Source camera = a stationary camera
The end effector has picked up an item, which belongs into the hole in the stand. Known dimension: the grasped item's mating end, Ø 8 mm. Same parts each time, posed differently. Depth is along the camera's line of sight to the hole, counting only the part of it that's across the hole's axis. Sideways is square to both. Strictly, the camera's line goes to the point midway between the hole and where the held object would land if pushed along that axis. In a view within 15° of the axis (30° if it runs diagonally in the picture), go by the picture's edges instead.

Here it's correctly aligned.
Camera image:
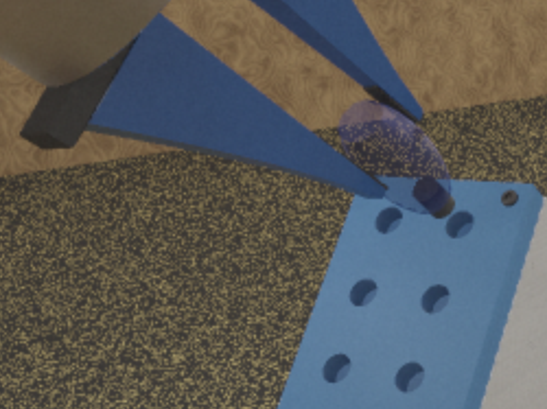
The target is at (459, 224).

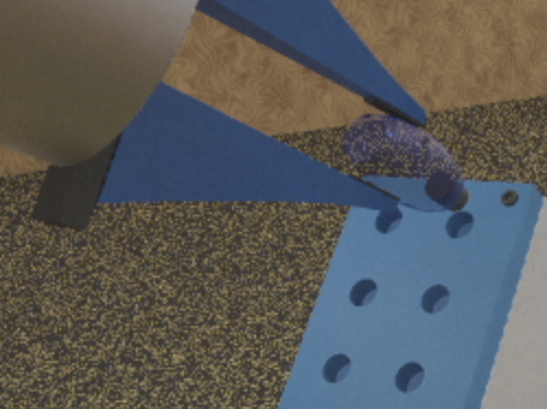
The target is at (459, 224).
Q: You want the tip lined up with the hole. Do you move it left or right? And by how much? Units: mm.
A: Left, 4.5 mm
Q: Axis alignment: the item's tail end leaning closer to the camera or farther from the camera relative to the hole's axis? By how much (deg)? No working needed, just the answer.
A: Closer, 5°

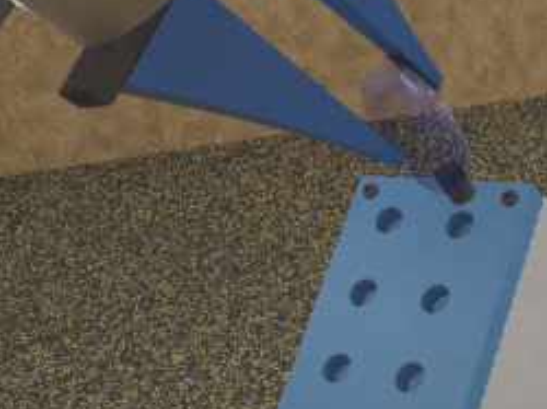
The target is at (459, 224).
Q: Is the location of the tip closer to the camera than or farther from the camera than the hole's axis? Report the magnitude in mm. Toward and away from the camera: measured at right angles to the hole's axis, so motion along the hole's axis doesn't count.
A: Farther, 0.9 mm
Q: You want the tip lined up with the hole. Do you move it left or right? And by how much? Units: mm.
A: Left, 6.6 mm
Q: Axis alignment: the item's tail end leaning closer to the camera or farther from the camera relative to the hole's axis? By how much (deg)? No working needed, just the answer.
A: Farther, 17°

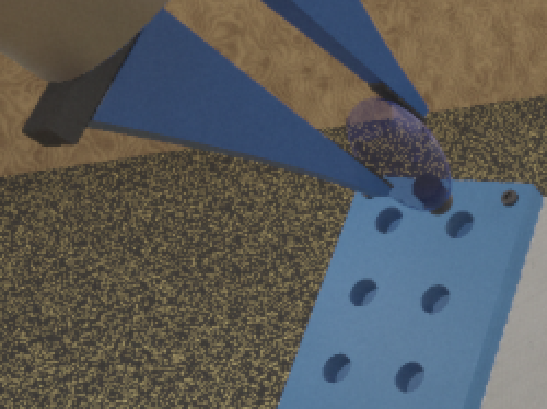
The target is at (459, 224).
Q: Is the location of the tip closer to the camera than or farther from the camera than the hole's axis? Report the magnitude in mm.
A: Closer, 0.5 mm
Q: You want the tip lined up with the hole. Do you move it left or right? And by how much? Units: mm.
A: Left, 0.2 mm
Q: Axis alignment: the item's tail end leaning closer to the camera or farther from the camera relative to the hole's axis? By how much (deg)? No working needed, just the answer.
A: Closer, 5°

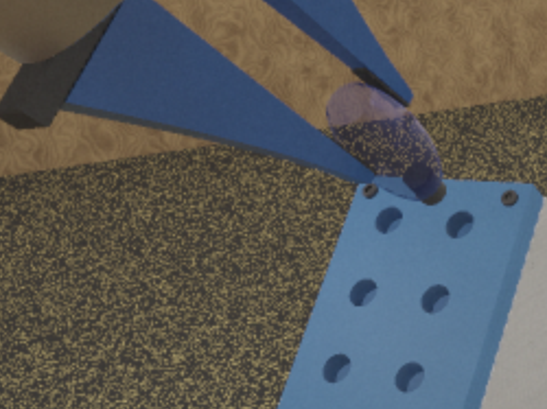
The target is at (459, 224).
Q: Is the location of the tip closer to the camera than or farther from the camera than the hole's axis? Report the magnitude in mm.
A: Closer, 1.6 mm
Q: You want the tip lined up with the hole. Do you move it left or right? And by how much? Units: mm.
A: Left, 0.8 mm
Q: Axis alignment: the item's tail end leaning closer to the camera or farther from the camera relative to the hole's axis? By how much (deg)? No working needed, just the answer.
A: 0°

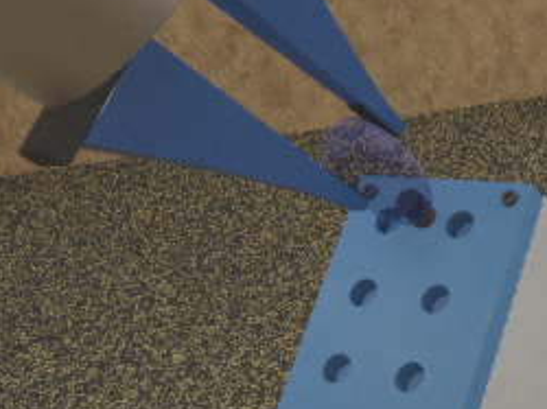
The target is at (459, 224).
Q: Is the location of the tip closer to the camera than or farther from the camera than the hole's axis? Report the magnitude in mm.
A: Farther, 11.0 mm
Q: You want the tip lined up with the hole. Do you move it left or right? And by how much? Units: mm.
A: Right, 5.8 mm
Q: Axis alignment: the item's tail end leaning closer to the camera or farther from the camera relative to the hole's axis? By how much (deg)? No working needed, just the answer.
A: 0°

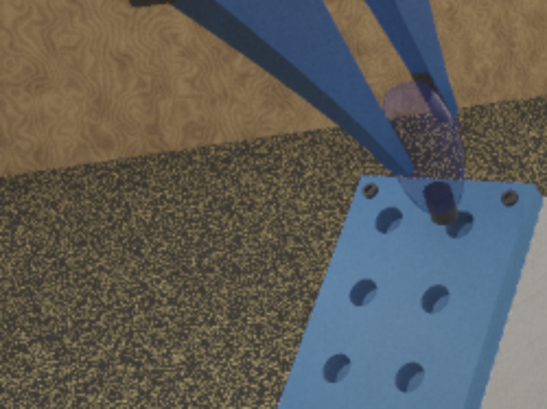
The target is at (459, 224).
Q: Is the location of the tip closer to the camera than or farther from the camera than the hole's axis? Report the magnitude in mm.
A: Farther, 2.5 mm
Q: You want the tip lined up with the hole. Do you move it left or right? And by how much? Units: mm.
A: Right, 1.4 mm
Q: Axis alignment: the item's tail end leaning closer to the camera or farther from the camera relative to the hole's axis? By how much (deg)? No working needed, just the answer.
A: Farther, 3°

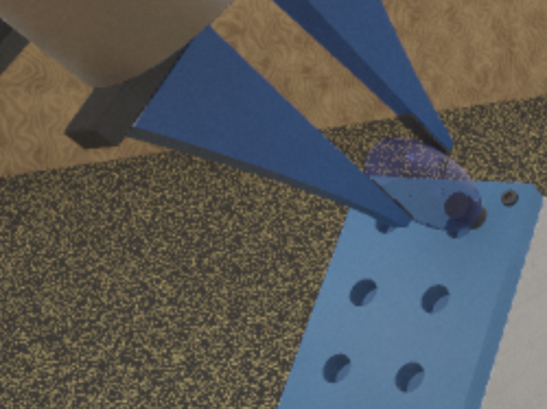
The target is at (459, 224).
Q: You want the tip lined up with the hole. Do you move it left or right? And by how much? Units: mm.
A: Left, 4.8 mm
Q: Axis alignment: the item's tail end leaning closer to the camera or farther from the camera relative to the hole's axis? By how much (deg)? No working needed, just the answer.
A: Closer, 5°
